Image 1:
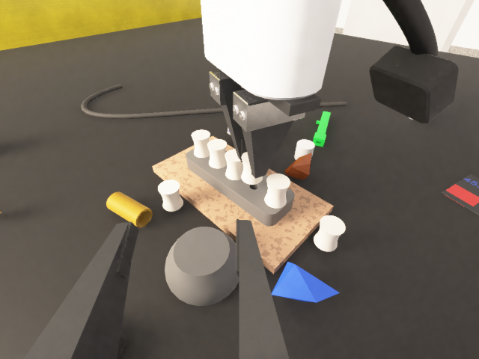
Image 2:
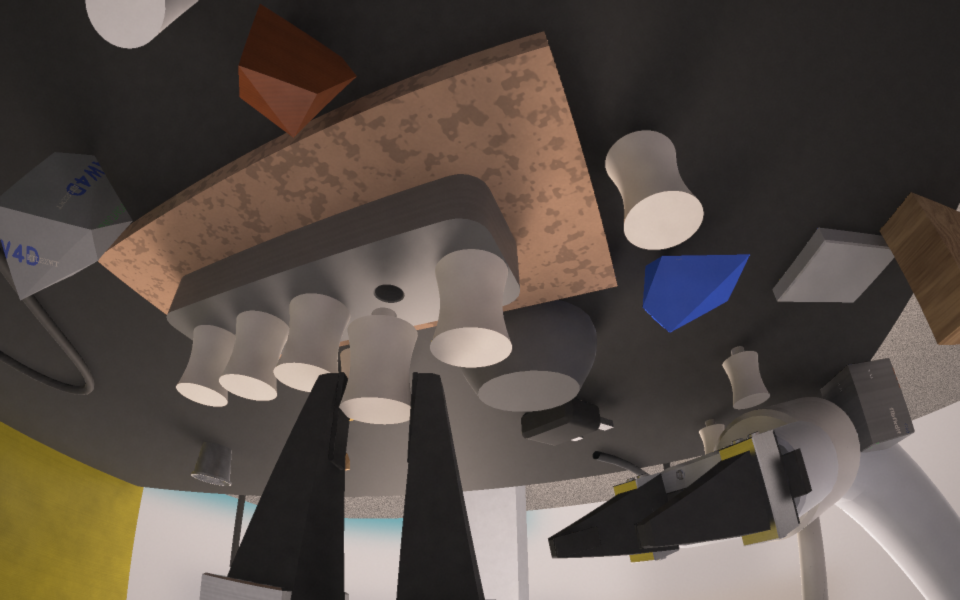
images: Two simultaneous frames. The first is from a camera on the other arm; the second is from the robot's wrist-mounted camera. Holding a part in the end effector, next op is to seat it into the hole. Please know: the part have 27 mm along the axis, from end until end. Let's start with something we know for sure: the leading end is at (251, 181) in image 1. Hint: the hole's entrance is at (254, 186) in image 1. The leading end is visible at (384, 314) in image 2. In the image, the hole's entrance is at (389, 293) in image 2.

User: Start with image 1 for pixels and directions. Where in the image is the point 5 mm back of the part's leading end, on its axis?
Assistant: (251, 177)
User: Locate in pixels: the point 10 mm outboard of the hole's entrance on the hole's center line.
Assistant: (254, 177)
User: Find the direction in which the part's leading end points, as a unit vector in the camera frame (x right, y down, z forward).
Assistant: [0.00, 0.72, 0.70]
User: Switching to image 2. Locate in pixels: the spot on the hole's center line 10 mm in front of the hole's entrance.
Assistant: (384, 326)
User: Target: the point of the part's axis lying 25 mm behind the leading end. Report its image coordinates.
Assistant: (377, 405)
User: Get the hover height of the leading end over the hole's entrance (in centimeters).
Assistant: 0.5 cm
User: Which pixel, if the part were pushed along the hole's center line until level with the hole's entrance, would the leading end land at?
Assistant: (386, 298)
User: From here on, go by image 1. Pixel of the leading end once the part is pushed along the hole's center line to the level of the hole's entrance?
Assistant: (251, 186)
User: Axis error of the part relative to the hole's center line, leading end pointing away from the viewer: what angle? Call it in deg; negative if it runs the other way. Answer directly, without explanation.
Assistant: +2
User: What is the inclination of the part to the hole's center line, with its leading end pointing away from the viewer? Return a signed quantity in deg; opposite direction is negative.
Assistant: +2
